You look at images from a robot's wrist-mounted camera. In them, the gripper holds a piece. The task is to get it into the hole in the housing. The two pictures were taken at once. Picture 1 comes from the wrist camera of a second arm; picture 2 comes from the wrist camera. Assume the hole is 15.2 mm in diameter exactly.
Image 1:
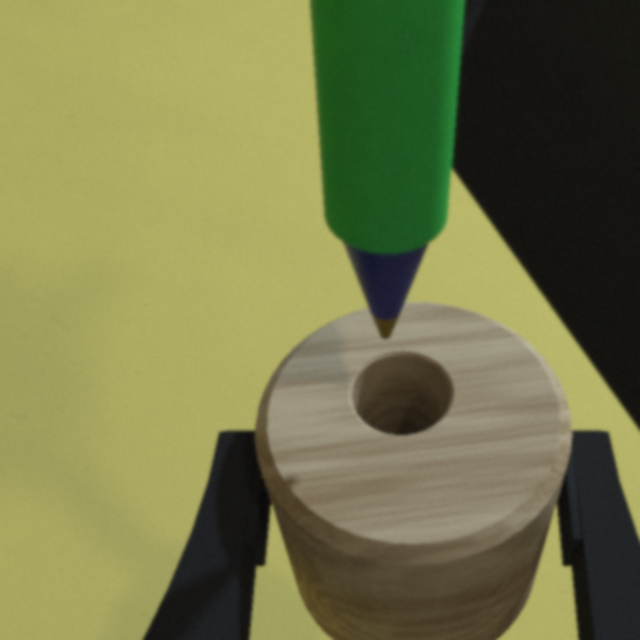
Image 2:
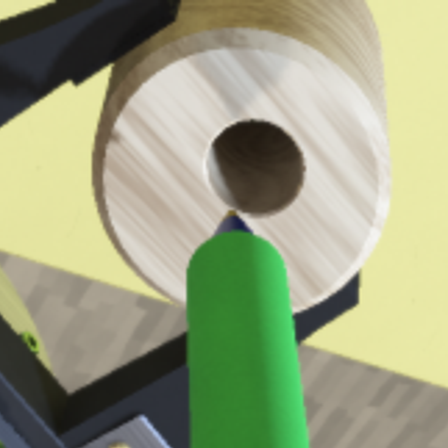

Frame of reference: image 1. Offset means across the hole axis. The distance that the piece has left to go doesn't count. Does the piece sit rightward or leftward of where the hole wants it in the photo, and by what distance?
Leftward, 1.9 mm
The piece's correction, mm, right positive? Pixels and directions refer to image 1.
1.9 mm
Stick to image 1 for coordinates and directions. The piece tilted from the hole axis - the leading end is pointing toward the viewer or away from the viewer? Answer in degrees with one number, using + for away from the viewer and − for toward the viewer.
-4
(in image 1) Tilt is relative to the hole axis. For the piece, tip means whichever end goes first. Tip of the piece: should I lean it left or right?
Right.
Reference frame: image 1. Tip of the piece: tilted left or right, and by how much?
Left by 2°
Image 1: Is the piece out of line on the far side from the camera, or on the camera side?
On the camera side, 2.2 mm.
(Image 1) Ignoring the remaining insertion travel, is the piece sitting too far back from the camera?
No.
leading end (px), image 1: (385, 335)
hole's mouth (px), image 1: (401, 392)
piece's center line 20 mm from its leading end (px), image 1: (386, 214)
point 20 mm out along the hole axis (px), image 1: (398, 302)
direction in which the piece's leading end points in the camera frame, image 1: [-0.03, 0.60, 0.80]
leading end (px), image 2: (231, 214)
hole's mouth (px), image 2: (254, 169)
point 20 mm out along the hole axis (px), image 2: (250, 228)
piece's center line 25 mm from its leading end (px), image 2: (238, 296)
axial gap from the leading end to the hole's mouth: 16.0 mm
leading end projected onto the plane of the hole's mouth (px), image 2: (235, 167)
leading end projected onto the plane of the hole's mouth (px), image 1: (389, 404)
